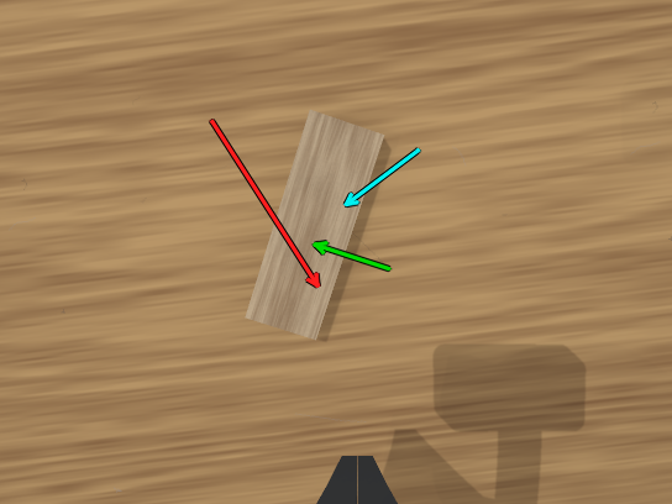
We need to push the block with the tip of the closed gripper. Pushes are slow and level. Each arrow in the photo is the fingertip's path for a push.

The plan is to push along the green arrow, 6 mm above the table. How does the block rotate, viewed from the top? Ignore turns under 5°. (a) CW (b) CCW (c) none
a
